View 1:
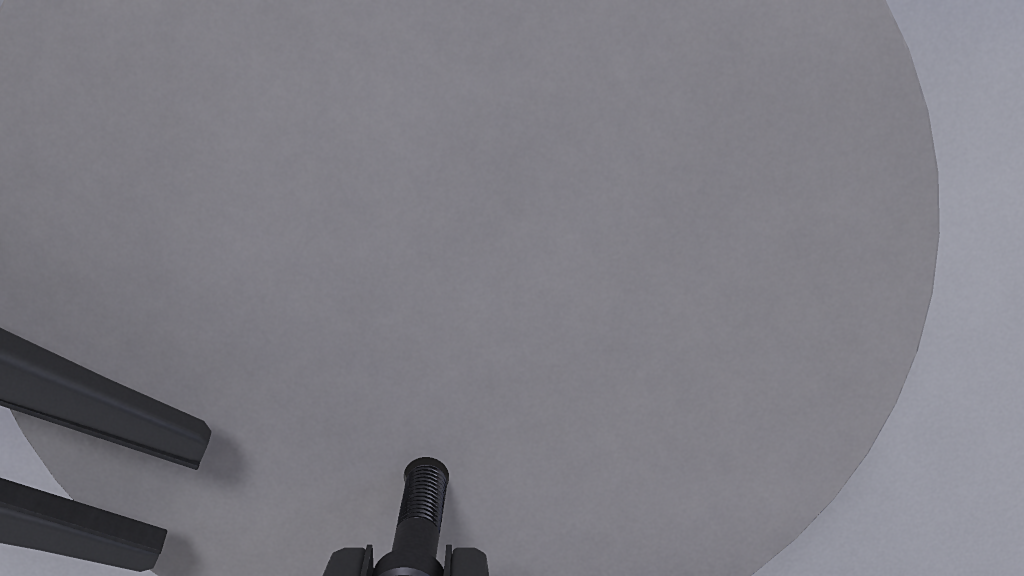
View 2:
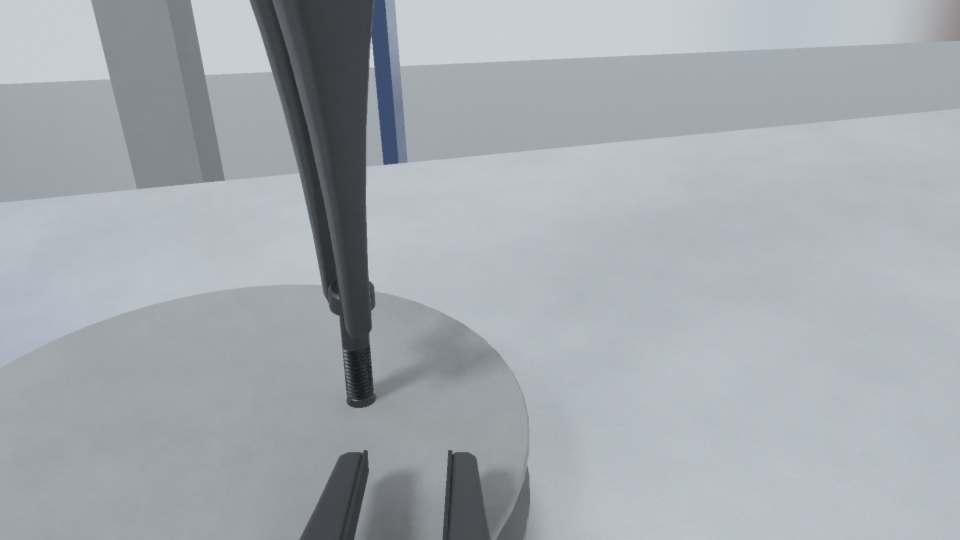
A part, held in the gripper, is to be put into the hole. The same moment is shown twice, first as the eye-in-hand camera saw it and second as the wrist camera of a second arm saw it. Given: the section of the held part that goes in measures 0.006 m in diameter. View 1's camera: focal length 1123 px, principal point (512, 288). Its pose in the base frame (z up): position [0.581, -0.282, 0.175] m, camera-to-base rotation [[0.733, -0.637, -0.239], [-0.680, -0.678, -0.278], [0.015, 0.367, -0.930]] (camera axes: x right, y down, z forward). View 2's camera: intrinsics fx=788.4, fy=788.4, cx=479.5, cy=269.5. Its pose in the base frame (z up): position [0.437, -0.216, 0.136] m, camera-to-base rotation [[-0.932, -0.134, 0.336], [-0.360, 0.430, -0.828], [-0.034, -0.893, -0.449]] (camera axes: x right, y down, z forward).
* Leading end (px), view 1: (426, 481)
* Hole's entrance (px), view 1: (426, 476)
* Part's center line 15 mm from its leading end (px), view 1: (415, 543)
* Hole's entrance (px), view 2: (361, 399)
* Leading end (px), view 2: (360, 394)
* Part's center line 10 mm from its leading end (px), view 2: (357, 356)
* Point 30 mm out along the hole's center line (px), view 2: (346, 276)
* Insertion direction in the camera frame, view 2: [0.03, 0.89, 0.45]
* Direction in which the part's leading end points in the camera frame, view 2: [0.00, 0.88, 0.47]
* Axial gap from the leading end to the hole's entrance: 1.3 mm
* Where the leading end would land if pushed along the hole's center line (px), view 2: (360, 398)
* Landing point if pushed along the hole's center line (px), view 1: (427, 476)

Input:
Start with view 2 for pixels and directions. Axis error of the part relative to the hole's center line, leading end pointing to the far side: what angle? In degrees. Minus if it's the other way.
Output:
+2.0

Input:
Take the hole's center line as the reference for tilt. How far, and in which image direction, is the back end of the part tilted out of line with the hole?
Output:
1.7° to the right

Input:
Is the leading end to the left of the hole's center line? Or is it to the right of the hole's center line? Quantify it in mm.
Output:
Left, 0.1 mm

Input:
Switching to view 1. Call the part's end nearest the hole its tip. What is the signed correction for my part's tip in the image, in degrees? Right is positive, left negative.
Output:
-2.2°

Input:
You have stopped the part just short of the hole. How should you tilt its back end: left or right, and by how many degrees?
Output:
Right, 2.2°
